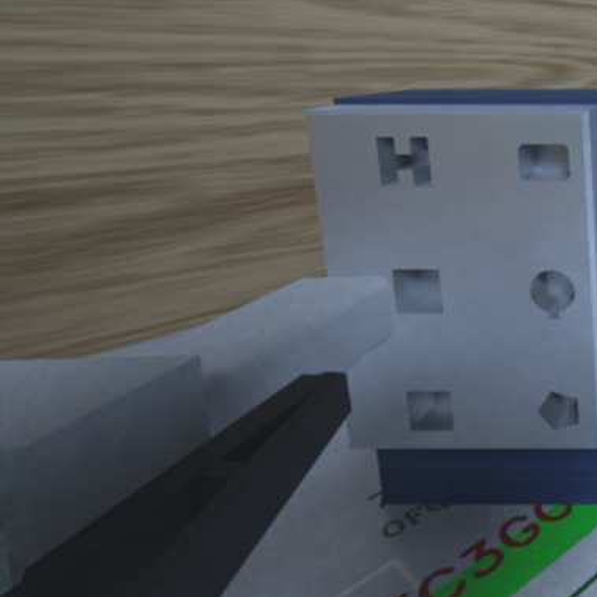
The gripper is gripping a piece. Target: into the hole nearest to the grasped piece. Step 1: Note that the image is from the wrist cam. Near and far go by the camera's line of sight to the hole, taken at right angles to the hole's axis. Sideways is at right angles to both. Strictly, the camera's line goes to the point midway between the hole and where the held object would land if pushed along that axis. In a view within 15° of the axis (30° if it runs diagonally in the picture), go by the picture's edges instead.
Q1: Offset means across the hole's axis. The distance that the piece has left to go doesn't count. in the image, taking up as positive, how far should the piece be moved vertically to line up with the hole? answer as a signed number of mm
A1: +6 mm

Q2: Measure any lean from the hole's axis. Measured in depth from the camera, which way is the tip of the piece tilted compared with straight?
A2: Away from the camera

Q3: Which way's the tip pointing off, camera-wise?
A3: Away from the camera.

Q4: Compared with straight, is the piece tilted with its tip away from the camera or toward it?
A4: It's tilted with its tip away from the camera.
